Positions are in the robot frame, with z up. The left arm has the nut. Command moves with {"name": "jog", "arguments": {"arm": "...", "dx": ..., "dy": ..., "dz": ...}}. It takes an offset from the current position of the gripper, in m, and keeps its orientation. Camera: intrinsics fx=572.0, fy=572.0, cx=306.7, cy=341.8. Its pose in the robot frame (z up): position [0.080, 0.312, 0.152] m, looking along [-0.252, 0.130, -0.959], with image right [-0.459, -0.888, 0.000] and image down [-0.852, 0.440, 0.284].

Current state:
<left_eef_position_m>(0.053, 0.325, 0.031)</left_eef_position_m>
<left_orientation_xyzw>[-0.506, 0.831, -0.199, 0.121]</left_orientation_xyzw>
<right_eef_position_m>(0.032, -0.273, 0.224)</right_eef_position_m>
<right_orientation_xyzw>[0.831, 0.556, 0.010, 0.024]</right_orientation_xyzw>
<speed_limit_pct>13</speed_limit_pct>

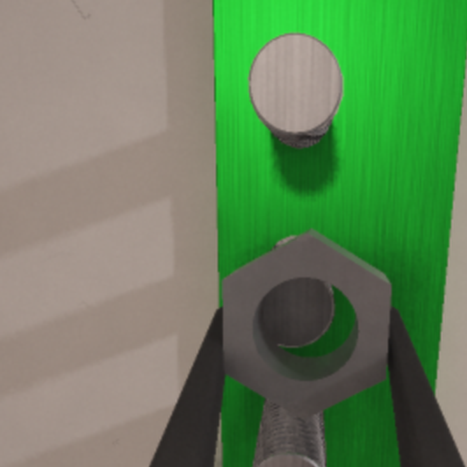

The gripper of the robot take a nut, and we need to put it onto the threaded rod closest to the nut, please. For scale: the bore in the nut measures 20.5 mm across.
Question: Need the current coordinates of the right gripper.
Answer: (0.032, -0.273, 0.224)
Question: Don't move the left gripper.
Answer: {"name": "jog", "arguments": {"arm": "left", "dx": 0.000, "dy": 0.000, "dz": 0.000}}
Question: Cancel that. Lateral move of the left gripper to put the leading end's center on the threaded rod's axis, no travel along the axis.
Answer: {"name": "jog", "arguments": {"arm": "left", "dx": 0.002, "dy": 0.003, "dz": 0.000}}
